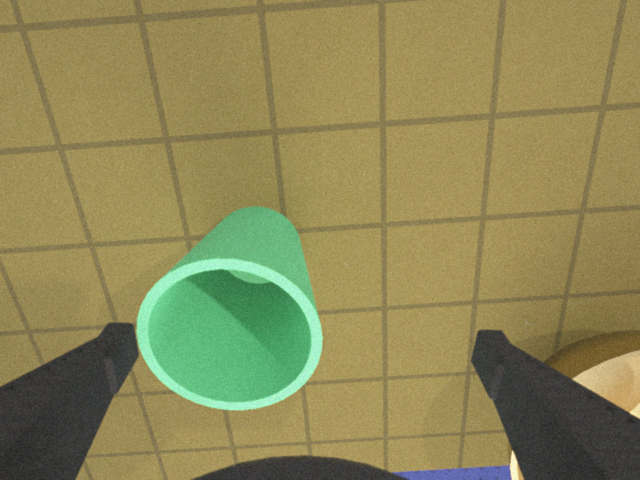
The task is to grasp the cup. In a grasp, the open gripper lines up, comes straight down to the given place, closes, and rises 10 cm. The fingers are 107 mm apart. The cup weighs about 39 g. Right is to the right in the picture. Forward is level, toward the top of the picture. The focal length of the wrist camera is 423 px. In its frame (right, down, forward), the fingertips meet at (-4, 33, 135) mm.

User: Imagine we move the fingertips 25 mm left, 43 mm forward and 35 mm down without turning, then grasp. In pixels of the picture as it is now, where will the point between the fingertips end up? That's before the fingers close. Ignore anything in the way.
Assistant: (236, 181)

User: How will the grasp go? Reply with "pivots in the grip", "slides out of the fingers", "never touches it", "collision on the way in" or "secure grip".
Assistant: never touches it

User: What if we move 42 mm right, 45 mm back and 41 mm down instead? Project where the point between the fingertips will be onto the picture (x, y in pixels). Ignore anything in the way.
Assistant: (401, 366)

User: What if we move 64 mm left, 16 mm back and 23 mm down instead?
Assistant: (140, 340)

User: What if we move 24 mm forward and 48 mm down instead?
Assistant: (308, 218)

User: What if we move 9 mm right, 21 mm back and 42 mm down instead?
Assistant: (330, 321)
